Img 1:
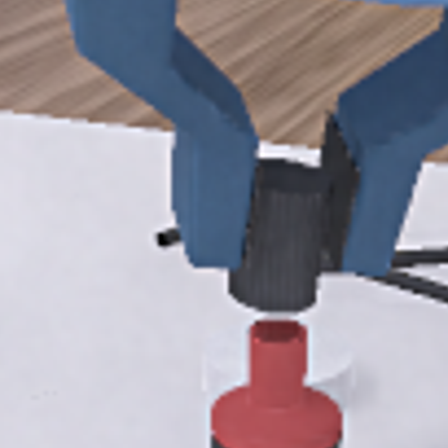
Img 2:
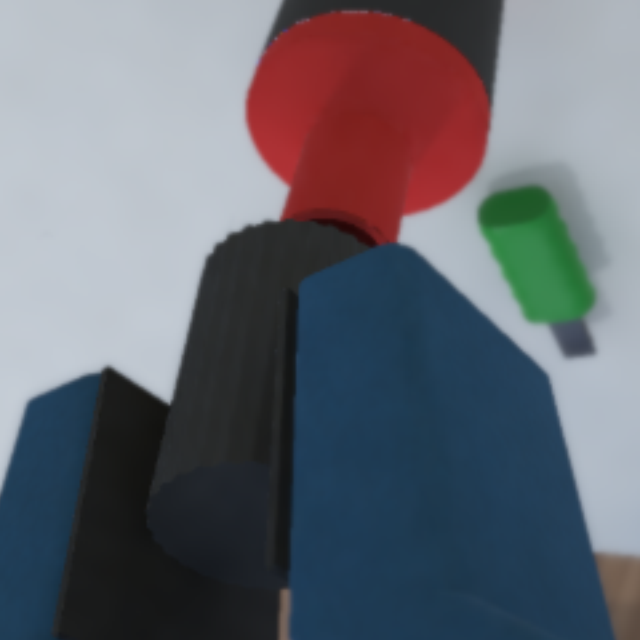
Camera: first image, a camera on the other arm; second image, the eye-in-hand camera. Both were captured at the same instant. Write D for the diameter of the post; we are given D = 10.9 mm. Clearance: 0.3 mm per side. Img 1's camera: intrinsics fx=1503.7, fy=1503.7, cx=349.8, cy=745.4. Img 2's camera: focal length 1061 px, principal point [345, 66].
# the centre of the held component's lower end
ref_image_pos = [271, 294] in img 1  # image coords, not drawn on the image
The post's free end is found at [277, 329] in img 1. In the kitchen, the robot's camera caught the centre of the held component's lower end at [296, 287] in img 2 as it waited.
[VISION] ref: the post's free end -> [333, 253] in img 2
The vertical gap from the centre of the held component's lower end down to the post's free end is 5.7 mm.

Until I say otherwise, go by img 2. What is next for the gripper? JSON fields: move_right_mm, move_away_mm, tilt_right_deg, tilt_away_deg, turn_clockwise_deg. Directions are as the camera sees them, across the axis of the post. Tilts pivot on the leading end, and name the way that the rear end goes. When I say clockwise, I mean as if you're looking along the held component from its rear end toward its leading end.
{"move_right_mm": 2.3, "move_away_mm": 1.3, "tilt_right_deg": -6, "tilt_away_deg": 3, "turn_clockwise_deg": 0}
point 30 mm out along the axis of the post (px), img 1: [280, 162]
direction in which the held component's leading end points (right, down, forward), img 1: [-0.16, 0.75, 0.65]
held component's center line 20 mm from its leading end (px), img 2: [265, 508]
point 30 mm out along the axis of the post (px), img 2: [249, 587]
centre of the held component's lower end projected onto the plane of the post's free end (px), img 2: [310, 237]
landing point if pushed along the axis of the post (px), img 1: [271, 324]
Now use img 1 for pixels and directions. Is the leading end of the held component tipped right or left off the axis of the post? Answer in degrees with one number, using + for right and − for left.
-7
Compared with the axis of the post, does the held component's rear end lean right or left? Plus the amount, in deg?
right, 7°
